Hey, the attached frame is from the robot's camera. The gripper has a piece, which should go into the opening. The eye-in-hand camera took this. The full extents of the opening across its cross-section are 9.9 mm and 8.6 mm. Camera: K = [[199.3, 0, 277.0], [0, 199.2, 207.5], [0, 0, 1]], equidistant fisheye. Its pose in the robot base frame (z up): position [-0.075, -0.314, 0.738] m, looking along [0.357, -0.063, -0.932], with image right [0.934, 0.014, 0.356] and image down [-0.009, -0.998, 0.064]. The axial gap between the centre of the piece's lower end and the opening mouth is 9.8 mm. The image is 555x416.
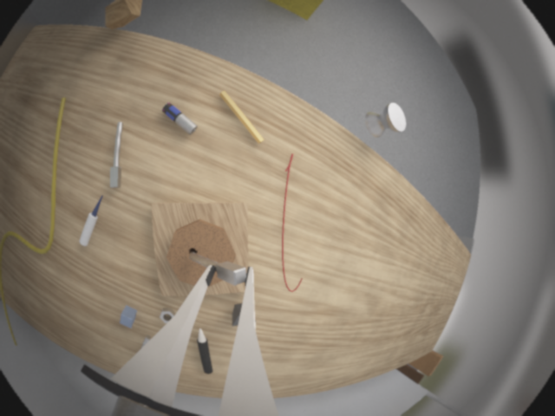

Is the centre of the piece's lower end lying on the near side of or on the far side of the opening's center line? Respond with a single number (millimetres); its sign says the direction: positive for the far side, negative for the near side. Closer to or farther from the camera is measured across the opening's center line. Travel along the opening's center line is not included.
1.6
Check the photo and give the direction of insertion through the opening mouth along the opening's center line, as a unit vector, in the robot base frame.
[0.00, 0.00, -1.00]
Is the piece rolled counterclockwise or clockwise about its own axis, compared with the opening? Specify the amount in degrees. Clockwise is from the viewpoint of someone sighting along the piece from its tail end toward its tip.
Hard to tell from this view: probably between 19.0 degrees clockwise and 10.0 degrees counterclockwise. I'd look again from closer, or from another side.
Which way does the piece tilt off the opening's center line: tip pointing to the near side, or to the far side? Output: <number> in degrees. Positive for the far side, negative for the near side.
10.8
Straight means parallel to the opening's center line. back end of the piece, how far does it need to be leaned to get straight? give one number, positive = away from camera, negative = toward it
+10.8°
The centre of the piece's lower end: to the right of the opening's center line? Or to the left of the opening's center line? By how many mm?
right, 0.4 mm
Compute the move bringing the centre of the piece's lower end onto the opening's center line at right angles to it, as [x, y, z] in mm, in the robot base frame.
[0.0, 1.7, 0.0]
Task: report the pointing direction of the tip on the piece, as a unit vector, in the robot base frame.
[-0.48, -0.06, -0.88]
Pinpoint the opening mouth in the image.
[192, 251]
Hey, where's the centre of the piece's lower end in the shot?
[192, 256]
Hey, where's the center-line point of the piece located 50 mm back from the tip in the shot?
[218, 267]
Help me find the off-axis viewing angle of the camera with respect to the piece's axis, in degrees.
27.5 degrees
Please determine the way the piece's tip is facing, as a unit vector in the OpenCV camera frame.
[-0.76, 0.00, 0.65]
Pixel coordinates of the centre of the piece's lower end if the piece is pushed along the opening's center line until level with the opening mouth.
[192, 253]
